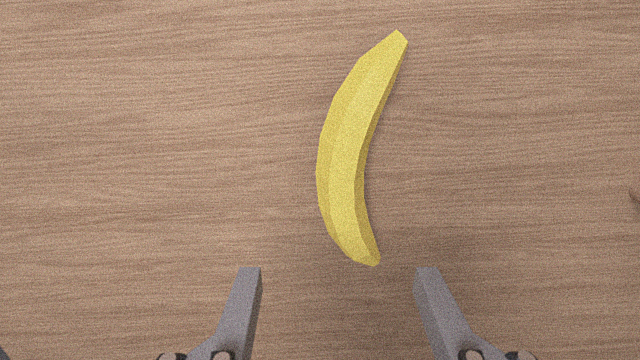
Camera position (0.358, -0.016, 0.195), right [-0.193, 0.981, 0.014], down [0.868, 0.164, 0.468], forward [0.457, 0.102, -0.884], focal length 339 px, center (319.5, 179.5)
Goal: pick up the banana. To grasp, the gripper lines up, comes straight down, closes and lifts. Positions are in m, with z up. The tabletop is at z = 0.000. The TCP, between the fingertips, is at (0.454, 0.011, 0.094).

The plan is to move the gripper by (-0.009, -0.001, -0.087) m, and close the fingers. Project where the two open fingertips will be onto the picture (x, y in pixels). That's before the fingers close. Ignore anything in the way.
(282, 165) and (381, 166)

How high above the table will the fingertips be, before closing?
0.007 m

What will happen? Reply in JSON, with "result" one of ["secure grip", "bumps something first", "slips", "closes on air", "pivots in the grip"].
{"result": "secure grip"}

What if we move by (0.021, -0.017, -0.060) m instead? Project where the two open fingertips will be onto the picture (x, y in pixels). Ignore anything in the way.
(242, 227) and (347, 227)

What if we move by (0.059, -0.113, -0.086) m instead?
(101, 228) and (192, 228)

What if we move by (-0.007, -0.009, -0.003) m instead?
(241, 257) and (396, 257)

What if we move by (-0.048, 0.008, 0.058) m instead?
(294, 324) and (618, 323)
